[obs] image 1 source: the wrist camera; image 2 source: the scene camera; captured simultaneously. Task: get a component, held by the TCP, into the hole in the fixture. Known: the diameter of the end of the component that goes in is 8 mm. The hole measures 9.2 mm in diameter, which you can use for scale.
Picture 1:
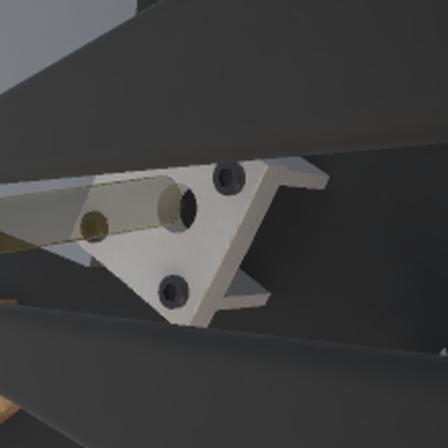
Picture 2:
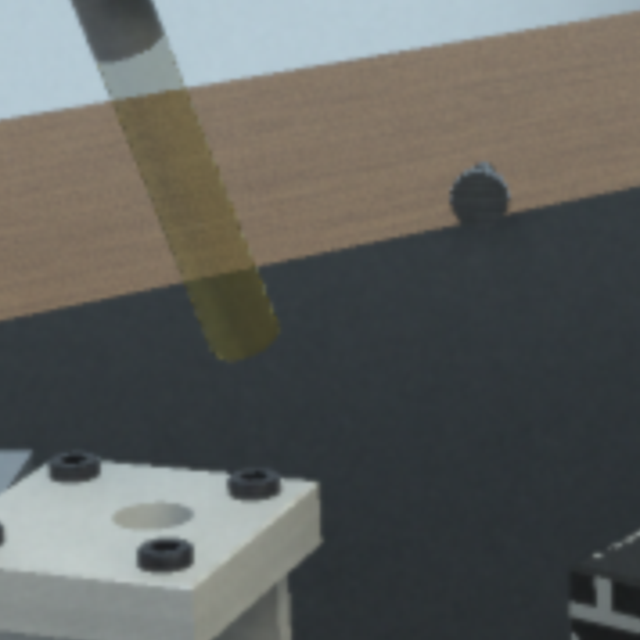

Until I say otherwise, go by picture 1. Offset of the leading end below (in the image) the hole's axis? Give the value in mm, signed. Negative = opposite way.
-1.3
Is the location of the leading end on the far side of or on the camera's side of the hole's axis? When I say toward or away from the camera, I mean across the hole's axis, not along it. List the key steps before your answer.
Picture 1: leading end at [169, 199], hole at [176, 208]
Picture 2: leading end at [247, 342], hole at [152, 516]
Let g be the gap along the axis, d the offset away from picture 1's camera, and s the offset downward in picture 1
s ≈ -1.3 mm
In picture 1 it looks 1.3 mm out along the axis: 0.57 g + 0.82 d + 0.01 s = 1.3
In picture 2 it looks 18.1 mm out along the axis: 0.94 g - 0.01 d - 0.33 s = 18.1
Solving: g = 18.7 mm, d = -11.4 mm
Answer: camera's side
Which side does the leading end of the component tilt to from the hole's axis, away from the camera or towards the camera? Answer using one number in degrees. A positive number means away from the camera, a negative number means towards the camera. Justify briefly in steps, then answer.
If it were straight, the component would be seen about 36° from end-on
It's seen about 54° from end-on
Its back end leans 54 - 36 = 18° away from the camera, so its leading end points towards the camera
Answer: -18
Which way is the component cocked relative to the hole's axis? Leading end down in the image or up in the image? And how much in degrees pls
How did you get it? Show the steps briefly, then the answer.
Leading end at [169, 199]
20 mm back along its center line: [64, 215]
If it were straight, that would be at [90, 195]
The difference has a component of 21.8 px down in the image
At about 6.83 px/mm, that's 21.8 / 6.83 = 3.2 mm
Its back end leans asin(3.2 / 20) = 9° that way, so its leading end points up in the image
Answer: up, 9°
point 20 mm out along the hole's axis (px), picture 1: [109, 204]
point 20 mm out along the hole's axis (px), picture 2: [142, 341]
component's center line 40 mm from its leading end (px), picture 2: [120, 23]
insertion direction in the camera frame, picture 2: [0.05, 0.99, 0.15]
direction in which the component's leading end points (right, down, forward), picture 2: [0.34, 0.89, 0.32]
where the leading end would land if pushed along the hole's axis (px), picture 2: [255, 505]
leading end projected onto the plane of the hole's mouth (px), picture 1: [229, 203]
